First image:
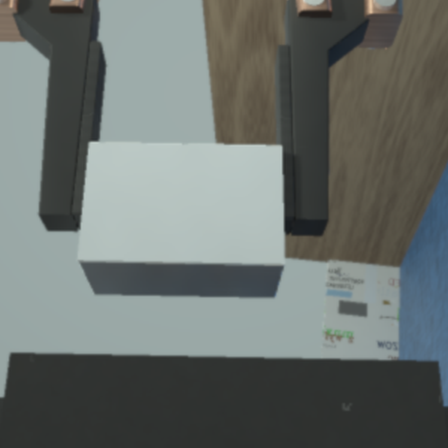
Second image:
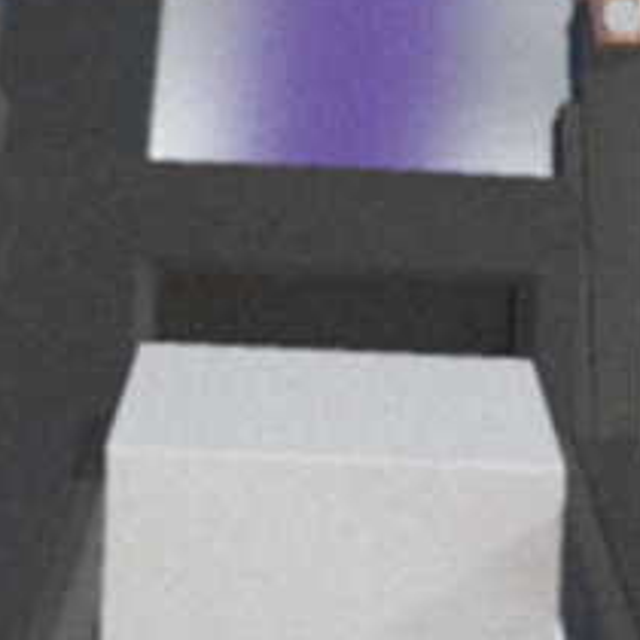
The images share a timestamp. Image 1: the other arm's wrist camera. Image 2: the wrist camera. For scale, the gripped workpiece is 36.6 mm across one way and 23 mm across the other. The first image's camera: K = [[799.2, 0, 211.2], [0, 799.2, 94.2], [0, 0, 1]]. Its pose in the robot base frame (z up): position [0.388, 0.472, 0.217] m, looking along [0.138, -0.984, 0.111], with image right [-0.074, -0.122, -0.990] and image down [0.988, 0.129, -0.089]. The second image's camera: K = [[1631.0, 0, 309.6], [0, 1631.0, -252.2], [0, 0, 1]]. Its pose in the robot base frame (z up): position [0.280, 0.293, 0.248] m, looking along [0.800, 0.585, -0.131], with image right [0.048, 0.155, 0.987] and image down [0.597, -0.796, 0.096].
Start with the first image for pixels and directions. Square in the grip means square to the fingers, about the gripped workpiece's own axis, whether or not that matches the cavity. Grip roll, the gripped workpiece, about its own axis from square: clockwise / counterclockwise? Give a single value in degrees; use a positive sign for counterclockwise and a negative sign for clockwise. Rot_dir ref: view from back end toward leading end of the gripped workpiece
0

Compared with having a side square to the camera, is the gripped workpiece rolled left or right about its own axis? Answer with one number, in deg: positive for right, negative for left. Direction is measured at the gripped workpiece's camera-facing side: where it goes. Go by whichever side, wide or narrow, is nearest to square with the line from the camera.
-2

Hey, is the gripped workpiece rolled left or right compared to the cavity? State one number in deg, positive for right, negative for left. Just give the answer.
0
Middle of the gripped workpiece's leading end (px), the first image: (182, 281)
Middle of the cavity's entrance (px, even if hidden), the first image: (179, 377)
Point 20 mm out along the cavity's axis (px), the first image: (183, 267)
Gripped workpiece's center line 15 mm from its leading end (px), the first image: (185, 206)
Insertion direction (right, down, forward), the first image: [-0.02, 0.88, -0.48]
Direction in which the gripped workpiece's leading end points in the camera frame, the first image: [-0.02, 0.88, -0.48]
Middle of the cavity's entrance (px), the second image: (331, 400)
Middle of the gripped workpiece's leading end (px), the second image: (331, 473)
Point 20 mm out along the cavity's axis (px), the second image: (331, 486)
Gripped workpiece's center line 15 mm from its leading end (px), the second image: (330, 551)
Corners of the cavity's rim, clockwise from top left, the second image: (154, 274), (519, 291), (510, 527), (145, 510)
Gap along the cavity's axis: 17.3 mm
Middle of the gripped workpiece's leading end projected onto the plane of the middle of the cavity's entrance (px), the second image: (331, 400)
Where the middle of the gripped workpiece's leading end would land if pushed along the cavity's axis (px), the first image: (179, 377)

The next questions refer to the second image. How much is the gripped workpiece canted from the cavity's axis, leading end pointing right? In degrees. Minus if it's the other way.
0

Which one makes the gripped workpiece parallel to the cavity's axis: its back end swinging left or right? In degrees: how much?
0°
